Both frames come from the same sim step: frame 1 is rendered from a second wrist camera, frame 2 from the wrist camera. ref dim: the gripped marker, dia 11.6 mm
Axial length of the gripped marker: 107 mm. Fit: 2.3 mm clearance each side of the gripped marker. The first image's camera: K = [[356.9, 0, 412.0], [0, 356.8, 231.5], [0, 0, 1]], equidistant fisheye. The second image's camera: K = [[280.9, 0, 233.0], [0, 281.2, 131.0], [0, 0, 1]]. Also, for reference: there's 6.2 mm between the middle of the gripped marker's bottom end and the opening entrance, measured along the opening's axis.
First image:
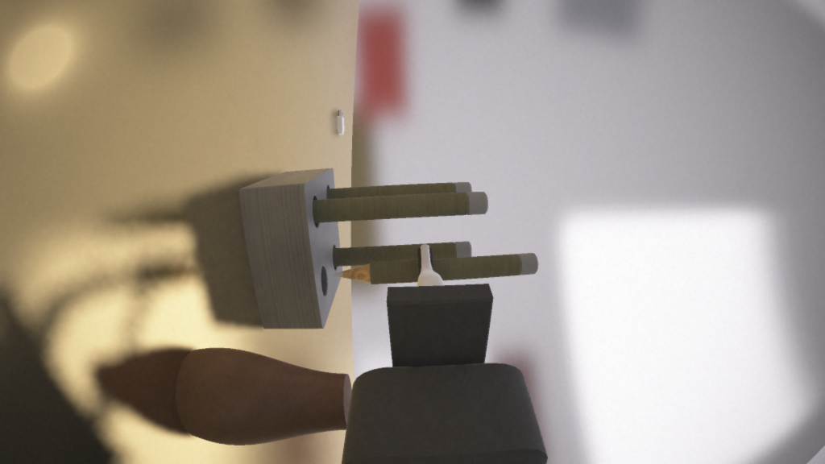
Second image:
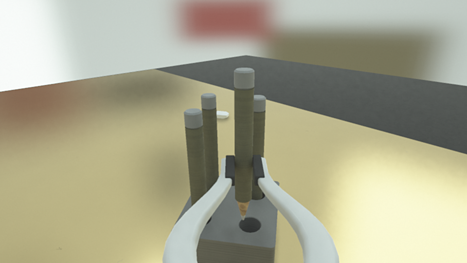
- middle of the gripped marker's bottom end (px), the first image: (334, 274)
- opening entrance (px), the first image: (324, 280)
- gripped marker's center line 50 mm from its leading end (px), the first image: (430, 270)
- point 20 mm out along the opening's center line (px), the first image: (361, 279)
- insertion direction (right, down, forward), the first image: [-1.00, 0.05, -0.04]
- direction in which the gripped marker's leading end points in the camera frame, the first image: [-1.00, 0.05, -0.04]
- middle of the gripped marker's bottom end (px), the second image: (243, 219)
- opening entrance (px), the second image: (249, 224)
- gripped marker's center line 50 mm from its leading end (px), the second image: (243, 158)
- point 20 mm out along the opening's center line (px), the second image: (250, 201)
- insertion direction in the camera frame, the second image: [0.01, 0.92, 0.39]
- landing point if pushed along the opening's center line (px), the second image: (243, 226)
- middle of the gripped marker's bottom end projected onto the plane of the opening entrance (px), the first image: (322, 275)
